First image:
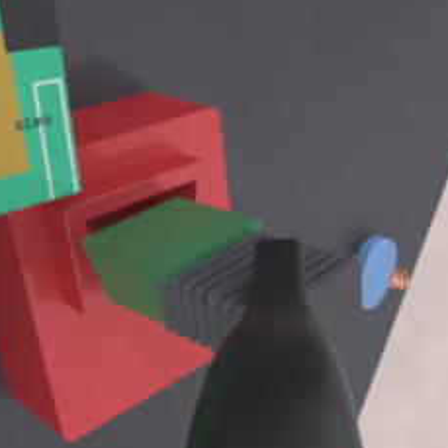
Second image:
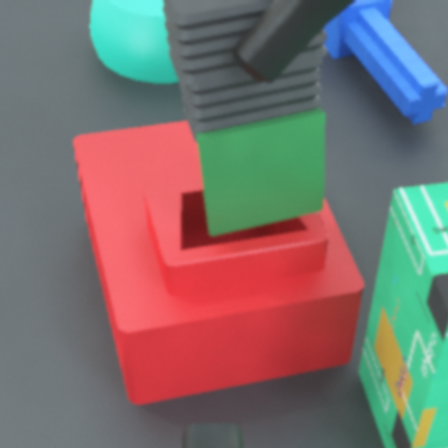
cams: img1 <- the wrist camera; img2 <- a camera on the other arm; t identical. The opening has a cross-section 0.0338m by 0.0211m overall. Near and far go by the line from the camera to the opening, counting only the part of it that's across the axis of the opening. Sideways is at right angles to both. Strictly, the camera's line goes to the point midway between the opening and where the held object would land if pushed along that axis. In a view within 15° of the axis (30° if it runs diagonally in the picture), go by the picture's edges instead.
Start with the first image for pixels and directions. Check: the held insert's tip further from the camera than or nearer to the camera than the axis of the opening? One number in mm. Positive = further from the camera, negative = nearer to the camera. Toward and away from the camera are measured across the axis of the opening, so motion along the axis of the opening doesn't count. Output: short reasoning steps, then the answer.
The first image: tip at (135, 249), opening at (150, 236)
The second image: tip at (257, 201), opening at (235, 212)
Let g be the gap along the axis, d the offset away from the first image's camera, and s the offset downward in the first image
s ≈ 4.5 mm
In the first image it looks -2.0 mm out along the axis: 0.64 g + 0.77 d - 0.01 s = -2.0
In the second image it looks 5.9 mm across the axis (right is positive): -0.89 d + 0.45 s = 5.9
Solving: g = 2.2 mm, d = -4.4 mm
Final answer: -4.4
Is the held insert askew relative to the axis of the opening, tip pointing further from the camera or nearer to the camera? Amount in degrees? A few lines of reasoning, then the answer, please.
If it were straight, the held insert would be seen about 39° from end-on
It's seen about 42° from end-on
Its back end leans 42 - 39 = 3° further from the camera, so its tip points nearer to the camera
Final answer: Nearer, 3°
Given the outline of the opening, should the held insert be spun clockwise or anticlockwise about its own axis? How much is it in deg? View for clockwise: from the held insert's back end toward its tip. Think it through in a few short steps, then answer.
Across its tip, its midline runs from (129, 218) to (140, 279)
Matched to the opening, that would run from (129, 218) to (140, 280)
So it's rolled about 0°
Final answer: 0°
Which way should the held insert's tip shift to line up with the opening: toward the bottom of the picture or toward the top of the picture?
Up
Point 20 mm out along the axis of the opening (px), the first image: (199, 258)
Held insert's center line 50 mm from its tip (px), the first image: (288, 304)
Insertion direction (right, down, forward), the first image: [-0.75, -0.27, 0.60]
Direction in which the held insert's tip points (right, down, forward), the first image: [-0.80, -0.23, 0.55]
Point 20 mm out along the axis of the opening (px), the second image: (235, 148)
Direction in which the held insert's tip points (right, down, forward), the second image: [0.03, 0.55, 0.83]
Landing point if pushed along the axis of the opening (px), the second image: (257, 207)
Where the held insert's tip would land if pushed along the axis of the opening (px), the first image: (130, 247)
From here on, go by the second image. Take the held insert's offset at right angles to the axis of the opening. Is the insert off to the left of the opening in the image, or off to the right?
It's off to the right.
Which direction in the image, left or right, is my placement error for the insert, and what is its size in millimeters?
Right, 5.8 mm
